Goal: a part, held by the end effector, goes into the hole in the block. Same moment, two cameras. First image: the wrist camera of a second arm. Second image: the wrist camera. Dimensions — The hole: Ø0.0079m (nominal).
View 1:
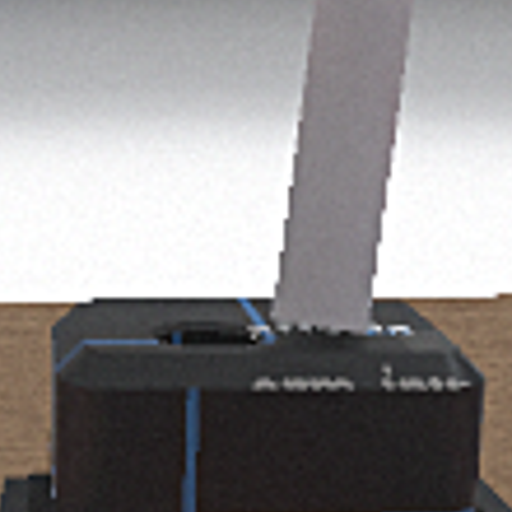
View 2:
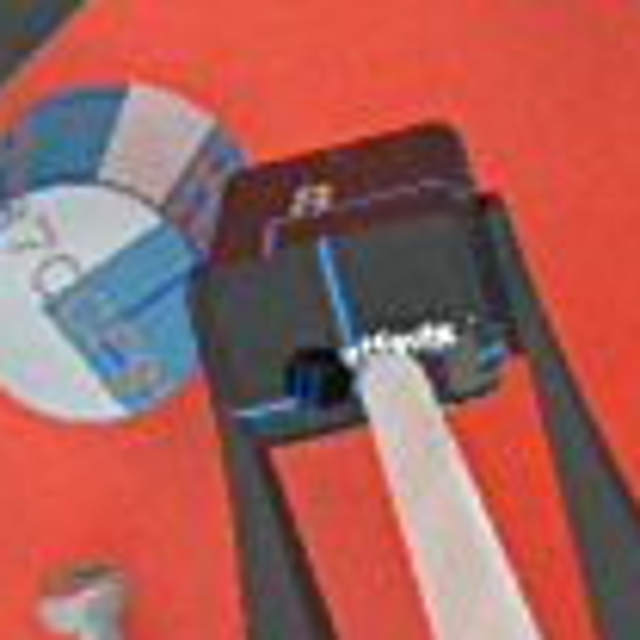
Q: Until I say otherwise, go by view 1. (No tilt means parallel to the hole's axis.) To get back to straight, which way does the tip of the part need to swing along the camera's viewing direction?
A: Away from the camera
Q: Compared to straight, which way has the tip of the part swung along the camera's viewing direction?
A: Toward the camera
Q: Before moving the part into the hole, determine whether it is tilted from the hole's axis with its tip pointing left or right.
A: Left
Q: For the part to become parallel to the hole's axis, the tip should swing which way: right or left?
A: Right
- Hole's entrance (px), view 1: (207,334)
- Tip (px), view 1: (318,326)
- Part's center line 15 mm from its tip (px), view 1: (346,132)
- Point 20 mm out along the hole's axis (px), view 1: (212,73)
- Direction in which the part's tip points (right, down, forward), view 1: [-0.15, 0.99, 0.04]
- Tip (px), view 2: (392,382)
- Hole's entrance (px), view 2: (319,381)
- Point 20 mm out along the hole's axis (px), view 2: (310,457)
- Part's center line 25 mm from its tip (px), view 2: (411,434)
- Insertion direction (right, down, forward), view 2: [0.07, -0.47, 0.88]
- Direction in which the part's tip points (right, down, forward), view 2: [-0.03, -0.28, 0.96]
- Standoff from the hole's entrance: 1 mm
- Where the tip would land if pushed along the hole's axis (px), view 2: (392,378)
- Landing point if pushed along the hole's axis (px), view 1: (318,339)
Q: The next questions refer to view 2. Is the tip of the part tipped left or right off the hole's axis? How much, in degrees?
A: 5° left
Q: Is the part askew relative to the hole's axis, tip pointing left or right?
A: Left
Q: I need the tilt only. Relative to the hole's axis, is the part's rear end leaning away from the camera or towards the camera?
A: Towards
